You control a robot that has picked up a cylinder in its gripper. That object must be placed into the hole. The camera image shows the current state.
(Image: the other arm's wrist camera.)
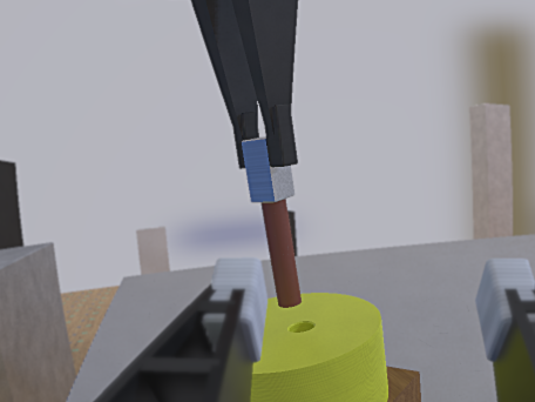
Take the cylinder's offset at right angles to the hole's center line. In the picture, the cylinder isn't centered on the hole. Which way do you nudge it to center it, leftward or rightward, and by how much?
Rightward, 3 mm
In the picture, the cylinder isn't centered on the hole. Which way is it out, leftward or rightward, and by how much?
Leftward, 3 mm
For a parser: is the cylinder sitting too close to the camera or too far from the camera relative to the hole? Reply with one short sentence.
It is too far from the camera.
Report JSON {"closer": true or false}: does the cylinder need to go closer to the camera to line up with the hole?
{"closer": true}
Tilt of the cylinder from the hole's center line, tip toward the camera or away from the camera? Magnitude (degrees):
1° away
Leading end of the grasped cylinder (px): x=290, y=303
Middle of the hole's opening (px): x=301, y=326
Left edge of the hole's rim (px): x=288, y=328
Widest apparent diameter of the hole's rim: 25 px
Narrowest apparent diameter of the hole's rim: 10 px
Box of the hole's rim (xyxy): [288, 321, 313, 331]
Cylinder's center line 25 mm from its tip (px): x=281, y=252
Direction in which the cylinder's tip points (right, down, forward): [0.12, 0.92, 0.36]
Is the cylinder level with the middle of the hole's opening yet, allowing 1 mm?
No
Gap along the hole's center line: 11 mm
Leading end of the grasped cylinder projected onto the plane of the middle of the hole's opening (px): x=293, y=323
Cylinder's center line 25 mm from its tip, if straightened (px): x=281, y=252
